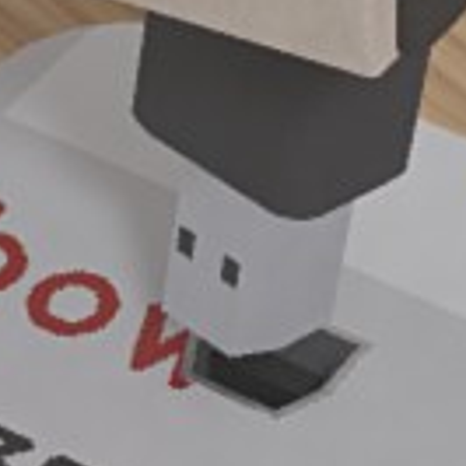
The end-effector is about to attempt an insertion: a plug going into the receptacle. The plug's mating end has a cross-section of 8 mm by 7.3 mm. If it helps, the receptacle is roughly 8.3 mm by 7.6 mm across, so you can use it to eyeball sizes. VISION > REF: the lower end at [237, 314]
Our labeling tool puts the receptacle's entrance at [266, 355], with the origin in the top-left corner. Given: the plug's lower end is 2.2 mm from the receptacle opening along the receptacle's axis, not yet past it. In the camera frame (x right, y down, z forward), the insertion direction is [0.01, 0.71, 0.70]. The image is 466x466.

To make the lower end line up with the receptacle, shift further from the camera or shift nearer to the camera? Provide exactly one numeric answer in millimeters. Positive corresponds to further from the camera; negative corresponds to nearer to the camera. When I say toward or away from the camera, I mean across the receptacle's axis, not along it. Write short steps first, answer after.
Lower end at [237, 314], receptacle at [266, 355]
Gap along the axis ≈ 2.2 mm
Pushed straight in, it lands at [235, 341]
Its miss has a component of 11.2 px further from the camera
Scale that way ≈ 11.62 px/mm
Offset = 11.2 / 11.62 = 1.0 mm
Answer: -1.0
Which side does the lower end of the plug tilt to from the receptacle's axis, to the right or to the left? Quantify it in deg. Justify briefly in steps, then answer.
Lower end at [237, 314]
10 mm back along its center line: [262, 173]
If it were straight, that would be at [248, 185]
The difference has a component of 12.9 px to the right
At about 17.64 px/mm, that's 12.9 / 17.64 = 0.7 mm
Its rear end leans asin(0.7 / 10) = 4° that way, so its lower end points to the left
Answer: 4° left
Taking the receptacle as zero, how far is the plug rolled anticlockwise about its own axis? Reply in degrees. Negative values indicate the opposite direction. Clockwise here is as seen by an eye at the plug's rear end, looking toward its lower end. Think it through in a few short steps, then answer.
Across its lower end, its midline runs from [189, 281] to [287, 347]
Matched to the receptacle, that would run from [179, 287] to [296, 341]
So it's rolled about 13° clockwise
Answer: -13
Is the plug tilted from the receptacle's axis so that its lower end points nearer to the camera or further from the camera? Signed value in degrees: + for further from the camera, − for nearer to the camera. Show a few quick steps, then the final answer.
If it were straight, the plug would be seen about 47° from end-on
It's seen about 54° from end-on
Its rear end leans 54 - 47 = 7° further from the camera, so its lower end points nearer to the camera
Answer: -7
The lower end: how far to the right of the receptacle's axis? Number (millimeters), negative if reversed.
-1.9
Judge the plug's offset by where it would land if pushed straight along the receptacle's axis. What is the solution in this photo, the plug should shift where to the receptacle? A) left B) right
B
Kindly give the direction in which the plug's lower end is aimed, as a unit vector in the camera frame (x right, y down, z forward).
[-0.08, 0.78, 0.62]
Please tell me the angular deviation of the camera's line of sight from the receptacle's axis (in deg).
47
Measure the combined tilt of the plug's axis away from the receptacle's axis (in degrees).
8
